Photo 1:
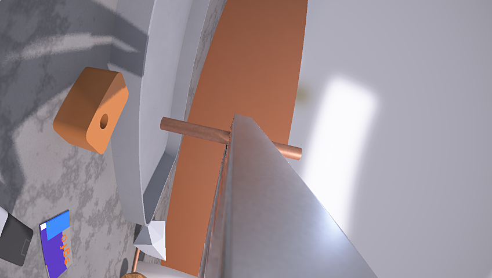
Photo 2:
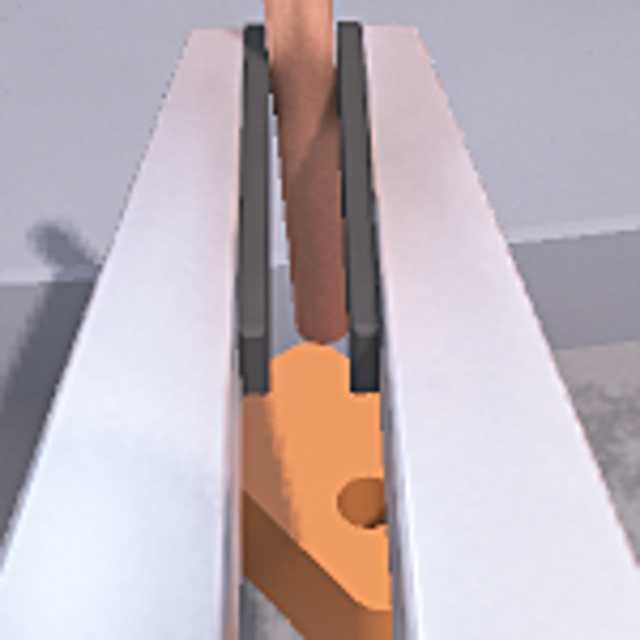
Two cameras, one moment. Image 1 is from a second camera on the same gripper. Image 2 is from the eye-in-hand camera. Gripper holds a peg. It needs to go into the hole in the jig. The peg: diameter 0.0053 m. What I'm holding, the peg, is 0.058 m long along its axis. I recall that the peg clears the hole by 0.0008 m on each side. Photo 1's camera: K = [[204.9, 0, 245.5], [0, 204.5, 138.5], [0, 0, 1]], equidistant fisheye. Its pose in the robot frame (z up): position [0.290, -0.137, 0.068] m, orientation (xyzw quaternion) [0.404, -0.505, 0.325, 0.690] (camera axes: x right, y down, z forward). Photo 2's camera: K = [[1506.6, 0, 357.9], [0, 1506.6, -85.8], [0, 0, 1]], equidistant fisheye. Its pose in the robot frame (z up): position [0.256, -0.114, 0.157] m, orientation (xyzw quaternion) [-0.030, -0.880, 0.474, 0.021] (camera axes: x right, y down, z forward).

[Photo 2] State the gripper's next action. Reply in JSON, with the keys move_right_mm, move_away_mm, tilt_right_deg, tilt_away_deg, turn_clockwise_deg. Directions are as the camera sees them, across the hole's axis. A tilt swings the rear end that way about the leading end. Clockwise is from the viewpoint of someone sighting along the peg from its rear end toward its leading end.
{"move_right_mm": 4.7, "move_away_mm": -2.4, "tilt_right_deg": 2, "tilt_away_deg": 4, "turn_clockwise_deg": 0}
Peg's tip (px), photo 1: [162, 123]
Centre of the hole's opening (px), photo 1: [104, 121]
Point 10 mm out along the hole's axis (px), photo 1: [123, 126]
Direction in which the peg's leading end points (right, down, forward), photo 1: [-0.97, -0.22, -0.08]
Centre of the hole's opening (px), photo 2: [368, 502]
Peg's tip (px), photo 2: [323, 322]
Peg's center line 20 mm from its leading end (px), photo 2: [311, 182]
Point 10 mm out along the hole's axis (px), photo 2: [370, 448]
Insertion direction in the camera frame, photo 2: [-0.01, 0.84, 0.55]
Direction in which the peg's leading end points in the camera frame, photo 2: [0.03, 0.79, 0.61]
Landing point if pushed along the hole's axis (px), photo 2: [325, 484]
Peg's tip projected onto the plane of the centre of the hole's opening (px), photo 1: [107, 109]
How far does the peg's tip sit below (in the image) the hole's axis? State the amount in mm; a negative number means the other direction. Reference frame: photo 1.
-5.3
